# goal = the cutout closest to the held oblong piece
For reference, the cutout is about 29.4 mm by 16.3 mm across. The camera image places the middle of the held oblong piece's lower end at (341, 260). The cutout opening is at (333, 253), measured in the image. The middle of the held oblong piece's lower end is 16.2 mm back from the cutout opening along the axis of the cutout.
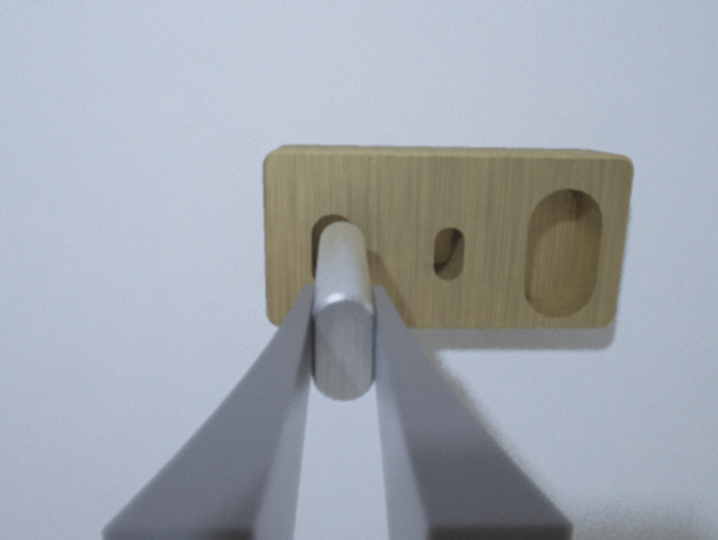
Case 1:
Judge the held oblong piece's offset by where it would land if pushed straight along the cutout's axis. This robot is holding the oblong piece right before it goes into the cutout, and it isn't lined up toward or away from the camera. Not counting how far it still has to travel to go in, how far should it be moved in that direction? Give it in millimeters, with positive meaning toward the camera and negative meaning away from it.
-2.1 mm
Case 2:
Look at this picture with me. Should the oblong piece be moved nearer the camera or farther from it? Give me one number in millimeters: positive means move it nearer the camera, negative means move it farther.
-2.1 mm
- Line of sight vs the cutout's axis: 16 degrees
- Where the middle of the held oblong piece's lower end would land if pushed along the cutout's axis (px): (342, 248)
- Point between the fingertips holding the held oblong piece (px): (343, 314)
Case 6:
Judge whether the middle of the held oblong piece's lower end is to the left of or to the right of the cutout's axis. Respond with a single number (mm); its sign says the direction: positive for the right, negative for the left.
3.1
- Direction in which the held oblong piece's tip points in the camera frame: [-0.05, -0.28, 0.96]
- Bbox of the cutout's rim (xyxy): [311, 214, 355, 290]
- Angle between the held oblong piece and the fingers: 4 degrees
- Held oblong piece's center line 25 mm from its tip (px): (342, 290)
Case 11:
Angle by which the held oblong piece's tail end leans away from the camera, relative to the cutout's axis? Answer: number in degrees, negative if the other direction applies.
4
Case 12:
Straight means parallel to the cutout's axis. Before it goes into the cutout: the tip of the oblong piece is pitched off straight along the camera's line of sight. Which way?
Toward the lens
